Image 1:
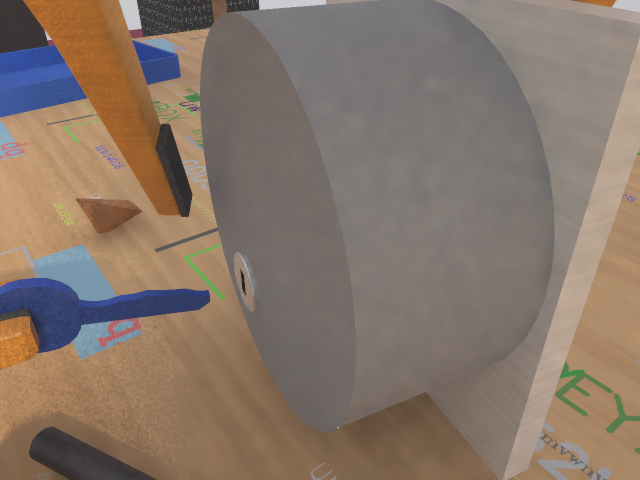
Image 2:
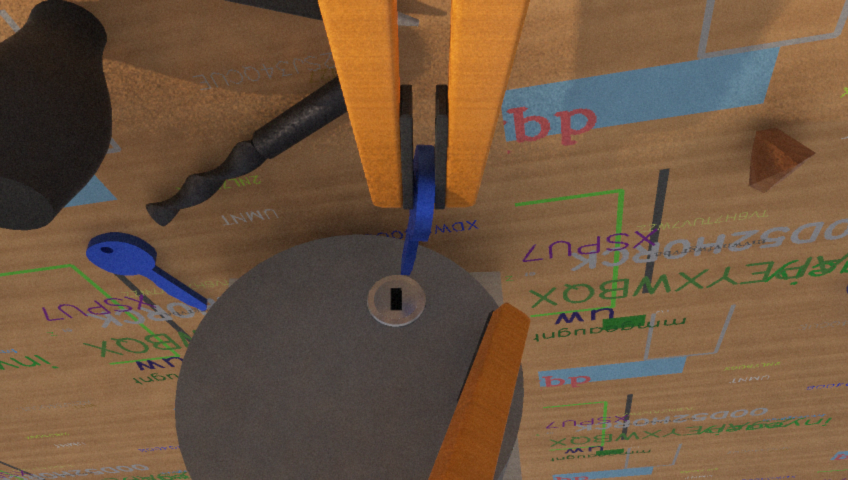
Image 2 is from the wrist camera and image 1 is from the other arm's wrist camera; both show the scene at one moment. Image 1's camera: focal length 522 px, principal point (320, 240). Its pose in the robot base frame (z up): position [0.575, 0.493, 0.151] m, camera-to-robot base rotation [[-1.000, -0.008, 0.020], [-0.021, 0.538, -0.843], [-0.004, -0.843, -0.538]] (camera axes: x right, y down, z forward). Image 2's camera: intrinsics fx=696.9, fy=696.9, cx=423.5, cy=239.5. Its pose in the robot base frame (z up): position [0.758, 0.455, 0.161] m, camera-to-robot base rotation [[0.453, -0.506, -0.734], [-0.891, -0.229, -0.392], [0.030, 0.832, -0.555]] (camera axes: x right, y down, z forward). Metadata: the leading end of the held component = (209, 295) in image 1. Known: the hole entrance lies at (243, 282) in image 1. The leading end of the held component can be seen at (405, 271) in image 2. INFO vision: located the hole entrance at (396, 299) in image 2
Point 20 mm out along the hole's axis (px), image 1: (169, 302)
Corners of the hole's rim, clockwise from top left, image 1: (240, 268), (244, 274), (246, 296), (242, 289)
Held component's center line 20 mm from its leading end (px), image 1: (132, 305)
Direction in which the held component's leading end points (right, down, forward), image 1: [0.94, -0.08, 0.34]
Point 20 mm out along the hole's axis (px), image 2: (393, 262)
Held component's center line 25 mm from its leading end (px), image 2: (414, 230)
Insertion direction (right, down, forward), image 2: [0.00, 0.55, 0.83]
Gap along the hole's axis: 9 mm
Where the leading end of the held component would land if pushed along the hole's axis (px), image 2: (406, 288)
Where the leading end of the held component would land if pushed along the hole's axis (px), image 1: (241, 286)
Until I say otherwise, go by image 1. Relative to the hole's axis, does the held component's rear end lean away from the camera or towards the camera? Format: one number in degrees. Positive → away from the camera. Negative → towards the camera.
0.8
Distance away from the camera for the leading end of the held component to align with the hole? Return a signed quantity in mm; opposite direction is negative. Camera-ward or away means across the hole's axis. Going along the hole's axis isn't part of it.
-4
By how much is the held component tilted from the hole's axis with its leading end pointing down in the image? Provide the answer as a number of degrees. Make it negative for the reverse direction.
9.0
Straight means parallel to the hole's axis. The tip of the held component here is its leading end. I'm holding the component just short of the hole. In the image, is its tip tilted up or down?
Down
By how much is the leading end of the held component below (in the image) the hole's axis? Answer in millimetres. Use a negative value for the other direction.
1
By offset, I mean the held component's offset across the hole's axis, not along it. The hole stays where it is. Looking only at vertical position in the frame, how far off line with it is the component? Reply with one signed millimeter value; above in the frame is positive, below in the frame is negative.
-1 mm
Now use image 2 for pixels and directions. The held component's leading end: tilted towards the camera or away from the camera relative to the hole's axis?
Away
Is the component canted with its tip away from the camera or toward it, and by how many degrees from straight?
Tip away from the camera, 6.9°
